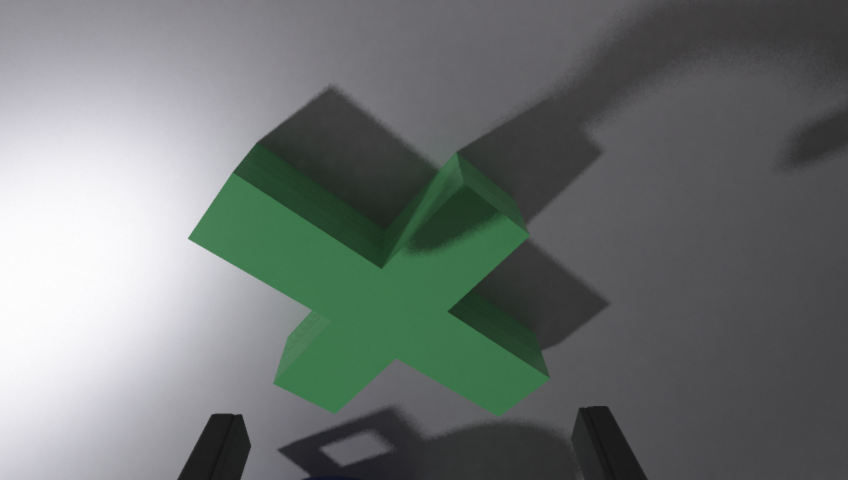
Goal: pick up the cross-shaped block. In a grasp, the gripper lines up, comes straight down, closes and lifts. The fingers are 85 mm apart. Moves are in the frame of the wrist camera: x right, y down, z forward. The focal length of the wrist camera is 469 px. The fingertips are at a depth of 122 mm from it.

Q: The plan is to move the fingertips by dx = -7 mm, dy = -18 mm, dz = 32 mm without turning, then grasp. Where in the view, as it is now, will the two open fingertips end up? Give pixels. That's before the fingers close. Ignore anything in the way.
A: (262, 336) and (522, 332)

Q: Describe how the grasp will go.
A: The fingers miss it, and close on air.

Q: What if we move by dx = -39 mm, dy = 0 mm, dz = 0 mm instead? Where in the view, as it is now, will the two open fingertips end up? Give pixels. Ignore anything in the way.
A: (97, 429) and (427, 422)

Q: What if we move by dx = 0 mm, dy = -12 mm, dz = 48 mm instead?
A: (297, 343) and (532, 340)

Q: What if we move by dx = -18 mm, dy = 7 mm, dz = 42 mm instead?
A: (242, 401) and (485, 397)
